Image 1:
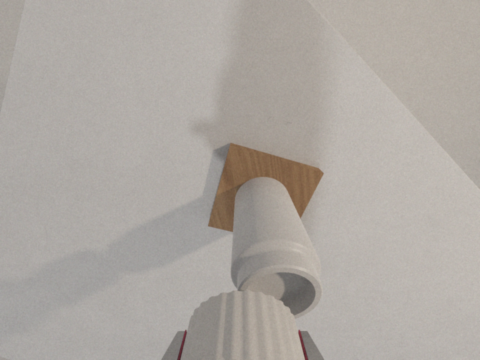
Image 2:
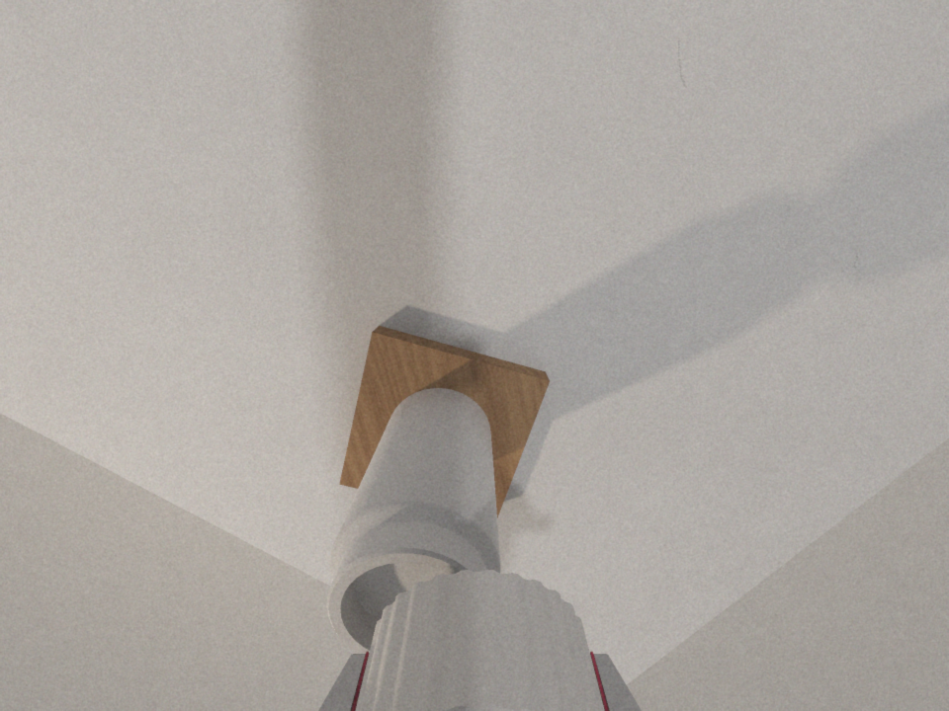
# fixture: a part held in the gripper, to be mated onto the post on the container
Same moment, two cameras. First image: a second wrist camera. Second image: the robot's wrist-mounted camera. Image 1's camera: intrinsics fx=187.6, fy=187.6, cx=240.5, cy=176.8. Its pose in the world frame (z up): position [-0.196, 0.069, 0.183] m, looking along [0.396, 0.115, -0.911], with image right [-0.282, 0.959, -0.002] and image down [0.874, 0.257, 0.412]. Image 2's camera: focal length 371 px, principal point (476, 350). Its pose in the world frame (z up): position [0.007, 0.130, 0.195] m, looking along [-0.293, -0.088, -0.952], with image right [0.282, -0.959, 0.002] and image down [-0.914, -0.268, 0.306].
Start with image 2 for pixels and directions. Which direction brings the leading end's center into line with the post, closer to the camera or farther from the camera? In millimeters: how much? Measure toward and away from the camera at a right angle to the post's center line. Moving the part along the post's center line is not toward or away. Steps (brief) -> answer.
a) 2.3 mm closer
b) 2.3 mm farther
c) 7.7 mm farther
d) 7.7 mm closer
Image 2: leading end at (479, 644), post at (407, 614)
Image 1: leading end at (242, 327), post at (279, 296)
Let g be the gap along the axis, d the offset away from image 2's camera, and s the offset to the right in image 2
s ≈ 20.4 mm
In image 2 it looks 4.3 mm out along the axis: 0.81 g + 0.59 d - 0.05 s = 4.3
In image 1 it looks 11.0 mm out along the axis: 0.84 g - 0.52 d - 0.16 s = 11.0
Solving: g = 12.2 mm, d = -7.7 mm
Answer: c
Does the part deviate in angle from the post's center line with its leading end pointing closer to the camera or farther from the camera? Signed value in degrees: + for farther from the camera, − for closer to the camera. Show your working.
If it were straight, the part would be seen about 56° from end-on
It's seen about 60° from end-on
Its tail end leans 60 - 56 = 4° farther from the camera, so its leading end points closer to the camera
Answer: -4
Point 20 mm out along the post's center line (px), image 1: (287, 339)
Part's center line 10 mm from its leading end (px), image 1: (242, 351)
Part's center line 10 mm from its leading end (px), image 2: (479, 691)
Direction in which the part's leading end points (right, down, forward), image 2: [0.00, -0.36, 0.93]
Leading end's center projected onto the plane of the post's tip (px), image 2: (479, 599)
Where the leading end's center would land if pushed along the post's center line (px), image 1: (242, 303)
